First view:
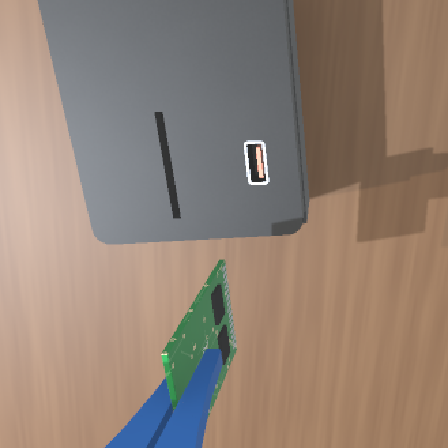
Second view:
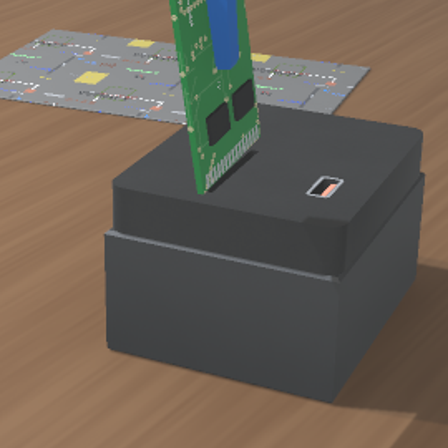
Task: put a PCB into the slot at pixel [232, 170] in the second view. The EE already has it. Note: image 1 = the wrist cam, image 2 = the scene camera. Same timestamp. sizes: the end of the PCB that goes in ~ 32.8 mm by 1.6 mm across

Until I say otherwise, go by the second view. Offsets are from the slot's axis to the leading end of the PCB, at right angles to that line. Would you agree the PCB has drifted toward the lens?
Yes
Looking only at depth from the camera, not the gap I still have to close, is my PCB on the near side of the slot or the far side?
It's on the near side.
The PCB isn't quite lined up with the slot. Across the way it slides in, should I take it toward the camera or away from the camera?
away
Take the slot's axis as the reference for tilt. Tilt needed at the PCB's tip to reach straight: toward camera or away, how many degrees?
Toward, 3°
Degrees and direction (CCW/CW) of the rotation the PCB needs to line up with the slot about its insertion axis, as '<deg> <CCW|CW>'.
2 CCW
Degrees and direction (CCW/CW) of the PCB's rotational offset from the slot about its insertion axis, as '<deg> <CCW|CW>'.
2 CW
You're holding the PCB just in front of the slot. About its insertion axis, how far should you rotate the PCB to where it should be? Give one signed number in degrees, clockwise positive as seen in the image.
-2°
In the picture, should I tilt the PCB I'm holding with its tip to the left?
Yes
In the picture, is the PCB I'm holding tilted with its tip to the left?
No
